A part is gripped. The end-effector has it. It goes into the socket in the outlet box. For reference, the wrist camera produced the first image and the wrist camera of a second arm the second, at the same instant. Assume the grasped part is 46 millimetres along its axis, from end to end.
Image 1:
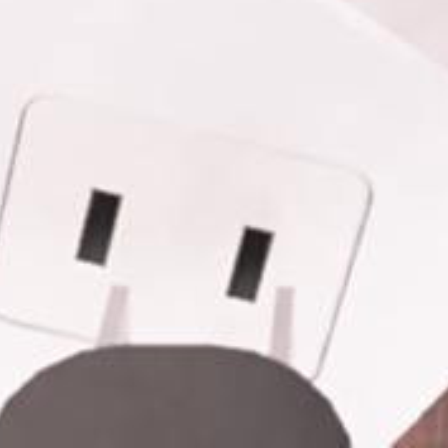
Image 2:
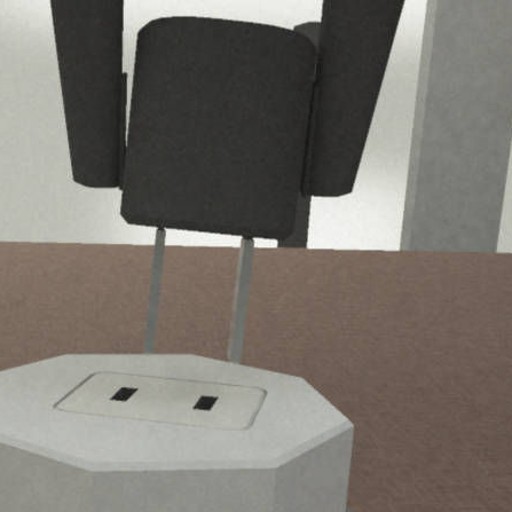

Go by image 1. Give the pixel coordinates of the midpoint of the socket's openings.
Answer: (174, 246)
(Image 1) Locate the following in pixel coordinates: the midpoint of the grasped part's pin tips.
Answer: (203, 318)
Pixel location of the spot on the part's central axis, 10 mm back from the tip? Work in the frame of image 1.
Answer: (187, 413)
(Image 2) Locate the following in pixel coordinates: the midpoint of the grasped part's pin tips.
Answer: (190, 356)
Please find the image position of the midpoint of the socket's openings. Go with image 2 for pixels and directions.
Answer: (164, 398)
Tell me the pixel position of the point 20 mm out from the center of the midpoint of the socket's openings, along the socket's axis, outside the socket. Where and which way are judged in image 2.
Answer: (170, 267)
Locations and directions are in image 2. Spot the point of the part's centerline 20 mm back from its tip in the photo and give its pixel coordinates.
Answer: (205, 221)
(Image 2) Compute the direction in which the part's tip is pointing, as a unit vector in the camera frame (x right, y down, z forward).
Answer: [-0.10, 0.98, 0.17]
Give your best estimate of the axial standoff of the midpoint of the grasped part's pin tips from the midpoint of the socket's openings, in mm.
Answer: 6.8 mm
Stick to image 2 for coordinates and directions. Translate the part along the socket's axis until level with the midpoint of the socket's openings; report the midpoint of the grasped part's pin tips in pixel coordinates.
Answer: (188, 400)
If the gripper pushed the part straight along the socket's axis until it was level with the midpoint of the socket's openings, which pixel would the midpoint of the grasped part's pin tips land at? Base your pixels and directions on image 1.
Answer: (218, 254)
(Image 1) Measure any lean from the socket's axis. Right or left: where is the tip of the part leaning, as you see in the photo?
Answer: left
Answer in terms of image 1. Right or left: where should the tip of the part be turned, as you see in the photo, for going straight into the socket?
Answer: right
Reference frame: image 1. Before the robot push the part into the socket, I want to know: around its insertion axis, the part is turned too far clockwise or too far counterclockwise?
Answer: Too far counterclockwise
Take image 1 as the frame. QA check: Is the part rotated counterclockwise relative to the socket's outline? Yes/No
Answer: Yes
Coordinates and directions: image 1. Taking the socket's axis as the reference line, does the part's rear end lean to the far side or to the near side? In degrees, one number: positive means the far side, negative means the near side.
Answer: -7
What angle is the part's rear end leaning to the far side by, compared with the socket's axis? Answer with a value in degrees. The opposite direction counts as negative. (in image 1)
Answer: -7
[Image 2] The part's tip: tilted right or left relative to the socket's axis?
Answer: left
